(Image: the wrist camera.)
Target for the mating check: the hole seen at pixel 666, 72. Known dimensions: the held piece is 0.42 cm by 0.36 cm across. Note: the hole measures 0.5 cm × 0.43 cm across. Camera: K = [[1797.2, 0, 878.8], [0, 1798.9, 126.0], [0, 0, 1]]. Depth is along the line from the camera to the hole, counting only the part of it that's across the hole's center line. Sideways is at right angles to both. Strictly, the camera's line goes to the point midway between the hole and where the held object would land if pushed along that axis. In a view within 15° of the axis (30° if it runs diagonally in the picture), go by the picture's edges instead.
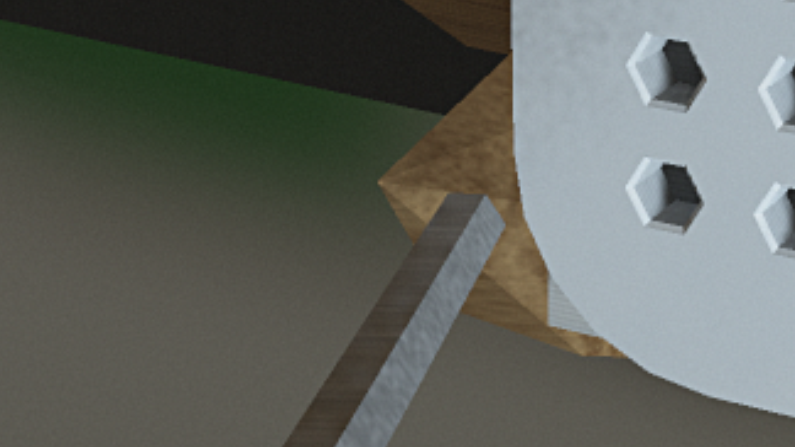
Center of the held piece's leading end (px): (469, 222)
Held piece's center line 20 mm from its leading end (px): (373, 383)
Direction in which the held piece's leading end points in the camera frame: [0.00, -0.32, 0.95]
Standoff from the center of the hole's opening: 20.2 mm
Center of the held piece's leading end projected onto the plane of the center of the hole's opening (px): (639, 113)
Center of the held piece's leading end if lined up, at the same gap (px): (497, 176)
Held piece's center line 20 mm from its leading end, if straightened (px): (228, 376)
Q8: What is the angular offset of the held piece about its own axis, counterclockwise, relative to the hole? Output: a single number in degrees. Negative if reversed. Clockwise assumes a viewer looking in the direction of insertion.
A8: 2
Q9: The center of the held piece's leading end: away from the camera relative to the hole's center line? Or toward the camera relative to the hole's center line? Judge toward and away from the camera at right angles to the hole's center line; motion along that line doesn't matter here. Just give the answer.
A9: Away
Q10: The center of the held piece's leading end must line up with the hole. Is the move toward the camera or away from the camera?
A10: Toward
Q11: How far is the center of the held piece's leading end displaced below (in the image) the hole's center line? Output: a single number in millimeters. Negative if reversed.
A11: 1.3
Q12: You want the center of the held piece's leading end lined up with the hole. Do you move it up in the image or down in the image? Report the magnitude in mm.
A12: Up, 1.3 mm
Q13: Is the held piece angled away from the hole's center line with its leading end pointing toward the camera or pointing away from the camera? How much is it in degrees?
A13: Away, 18 degrees
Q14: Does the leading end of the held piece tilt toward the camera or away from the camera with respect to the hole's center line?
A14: Away
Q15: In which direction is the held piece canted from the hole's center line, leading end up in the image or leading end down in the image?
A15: Up
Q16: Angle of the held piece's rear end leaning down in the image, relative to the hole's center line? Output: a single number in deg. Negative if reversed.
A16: 11
